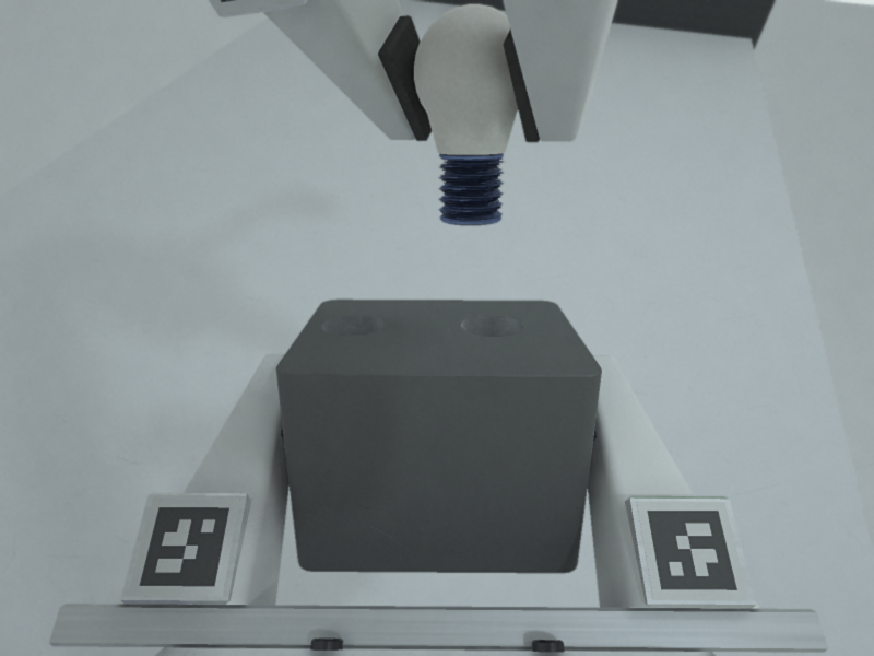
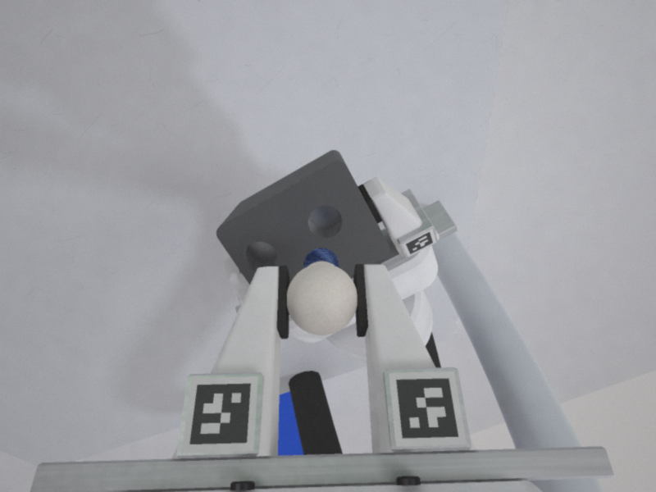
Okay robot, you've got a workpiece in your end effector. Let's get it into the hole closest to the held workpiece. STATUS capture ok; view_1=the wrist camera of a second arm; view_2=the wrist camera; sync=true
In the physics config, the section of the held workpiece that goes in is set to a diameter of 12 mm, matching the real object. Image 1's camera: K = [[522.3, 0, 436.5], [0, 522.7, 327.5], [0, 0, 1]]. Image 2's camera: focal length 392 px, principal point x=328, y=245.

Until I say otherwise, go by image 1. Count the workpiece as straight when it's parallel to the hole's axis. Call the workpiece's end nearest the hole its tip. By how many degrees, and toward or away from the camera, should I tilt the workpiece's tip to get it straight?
1.9 degrees, toward the camera.
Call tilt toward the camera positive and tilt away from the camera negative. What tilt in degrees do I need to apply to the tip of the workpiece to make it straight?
+1.9°
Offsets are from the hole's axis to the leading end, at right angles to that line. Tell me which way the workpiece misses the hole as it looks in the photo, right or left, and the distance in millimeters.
Left, 5.0 millimeters
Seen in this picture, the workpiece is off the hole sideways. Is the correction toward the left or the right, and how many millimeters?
Toward the right, 5.0 mm
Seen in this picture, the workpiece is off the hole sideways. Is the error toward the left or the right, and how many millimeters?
Toward the left, 5.0 mm
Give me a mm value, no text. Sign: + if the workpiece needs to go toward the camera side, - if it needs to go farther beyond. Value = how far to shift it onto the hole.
-6.5
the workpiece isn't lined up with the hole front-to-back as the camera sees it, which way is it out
forward, toward the camera
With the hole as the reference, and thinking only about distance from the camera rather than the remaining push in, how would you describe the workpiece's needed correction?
Further from the camera
